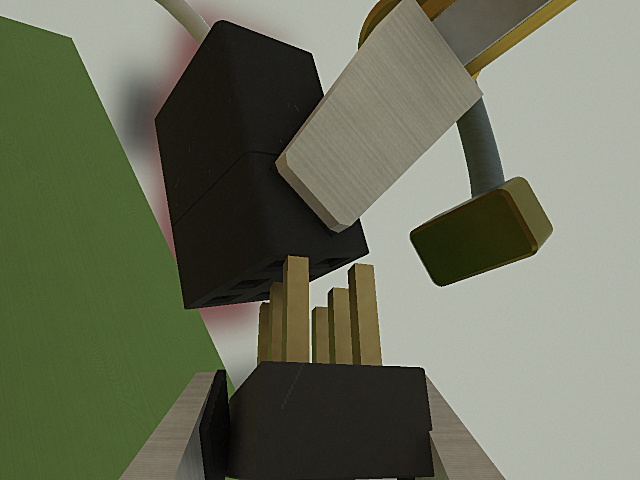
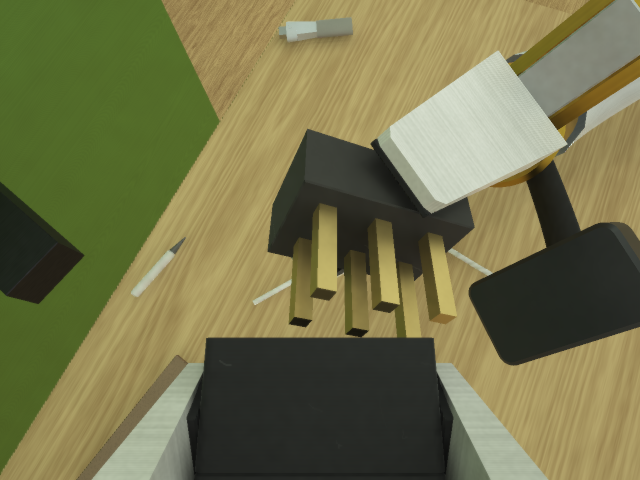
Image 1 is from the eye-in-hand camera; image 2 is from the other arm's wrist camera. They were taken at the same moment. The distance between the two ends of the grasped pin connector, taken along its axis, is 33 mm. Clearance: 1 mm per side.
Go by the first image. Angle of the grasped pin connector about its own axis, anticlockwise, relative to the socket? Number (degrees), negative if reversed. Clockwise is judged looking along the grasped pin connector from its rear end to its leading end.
21
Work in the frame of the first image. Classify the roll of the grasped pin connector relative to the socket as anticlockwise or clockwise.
anticlockwise
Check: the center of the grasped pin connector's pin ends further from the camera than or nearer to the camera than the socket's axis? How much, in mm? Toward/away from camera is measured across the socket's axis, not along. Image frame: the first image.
6 mm nearer
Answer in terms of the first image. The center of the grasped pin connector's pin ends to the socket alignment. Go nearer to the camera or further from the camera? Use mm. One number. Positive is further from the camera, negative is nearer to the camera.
6
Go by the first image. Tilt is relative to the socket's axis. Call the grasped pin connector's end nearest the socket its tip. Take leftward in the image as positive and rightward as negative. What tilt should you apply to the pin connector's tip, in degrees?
13°
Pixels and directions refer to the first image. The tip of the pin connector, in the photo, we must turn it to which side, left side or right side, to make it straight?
left
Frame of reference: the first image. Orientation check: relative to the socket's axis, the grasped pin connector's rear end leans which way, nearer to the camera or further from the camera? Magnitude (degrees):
12° nearer
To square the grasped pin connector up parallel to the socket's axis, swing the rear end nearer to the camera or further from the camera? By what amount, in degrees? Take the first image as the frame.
12° further
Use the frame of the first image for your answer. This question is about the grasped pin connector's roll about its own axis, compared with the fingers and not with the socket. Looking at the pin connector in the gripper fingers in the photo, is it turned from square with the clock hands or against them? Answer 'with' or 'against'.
with
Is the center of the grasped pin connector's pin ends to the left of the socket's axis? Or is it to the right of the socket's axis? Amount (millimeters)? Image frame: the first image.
7 mm right
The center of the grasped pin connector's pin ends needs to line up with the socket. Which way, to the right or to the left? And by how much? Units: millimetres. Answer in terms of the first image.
7 mm left
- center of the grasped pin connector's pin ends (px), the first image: (310, 288)
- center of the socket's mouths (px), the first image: (272, 282)
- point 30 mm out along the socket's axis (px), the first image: (304, 428)
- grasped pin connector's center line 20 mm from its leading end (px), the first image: (311, 393)
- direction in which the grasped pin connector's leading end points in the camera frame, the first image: [-0.02, -0.89, 0.46]
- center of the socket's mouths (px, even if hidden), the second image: (319, 344)
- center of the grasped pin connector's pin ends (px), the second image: (370, 320)
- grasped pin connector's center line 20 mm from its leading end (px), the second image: (366, 235)
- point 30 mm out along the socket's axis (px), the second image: (319, 199)
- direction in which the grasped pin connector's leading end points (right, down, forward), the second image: [-0.02, 0.81, -0.59]
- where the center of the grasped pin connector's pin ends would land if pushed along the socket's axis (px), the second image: (371, 343)
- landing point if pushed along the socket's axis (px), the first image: (305, 268)
